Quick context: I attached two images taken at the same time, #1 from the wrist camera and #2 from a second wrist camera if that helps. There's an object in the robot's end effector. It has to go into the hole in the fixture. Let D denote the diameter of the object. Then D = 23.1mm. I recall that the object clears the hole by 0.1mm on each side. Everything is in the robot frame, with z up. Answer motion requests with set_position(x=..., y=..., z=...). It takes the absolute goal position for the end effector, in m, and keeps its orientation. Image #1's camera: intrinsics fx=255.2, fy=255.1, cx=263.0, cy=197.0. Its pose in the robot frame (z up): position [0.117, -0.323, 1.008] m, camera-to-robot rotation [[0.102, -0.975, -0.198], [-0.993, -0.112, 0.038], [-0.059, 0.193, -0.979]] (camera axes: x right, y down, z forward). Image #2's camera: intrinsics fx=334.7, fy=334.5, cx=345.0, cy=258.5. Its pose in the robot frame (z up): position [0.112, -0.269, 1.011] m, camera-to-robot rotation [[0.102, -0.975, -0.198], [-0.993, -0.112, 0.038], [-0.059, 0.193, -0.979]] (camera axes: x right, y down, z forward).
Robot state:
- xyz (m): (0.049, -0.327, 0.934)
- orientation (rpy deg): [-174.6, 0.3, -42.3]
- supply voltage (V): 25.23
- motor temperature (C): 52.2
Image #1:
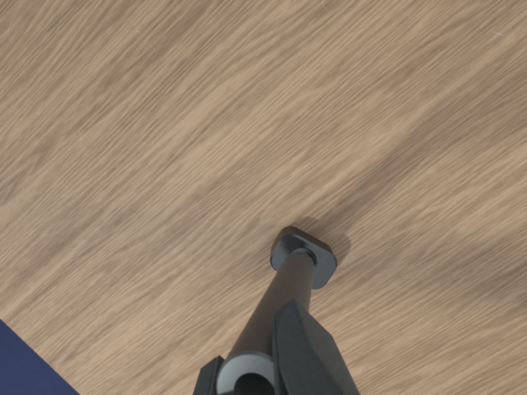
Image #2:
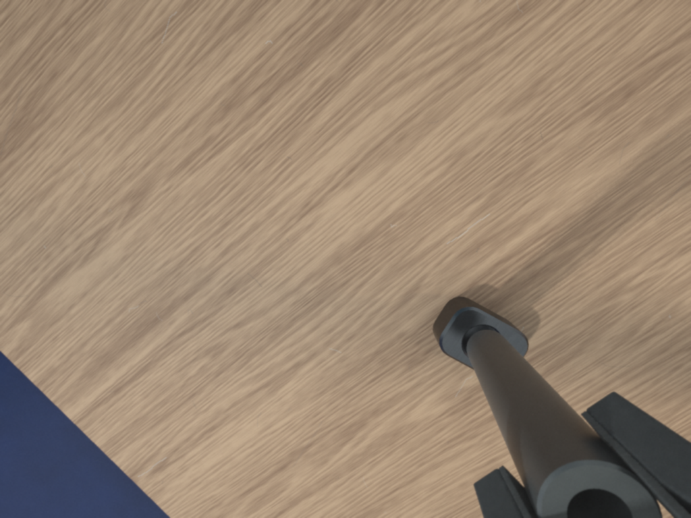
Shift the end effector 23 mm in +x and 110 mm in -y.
set_position(x=0.072, y=-0.437, z=0.934)
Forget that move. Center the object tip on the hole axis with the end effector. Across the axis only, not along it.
set_position(x=0.043, y=-0.332, z=0.934)
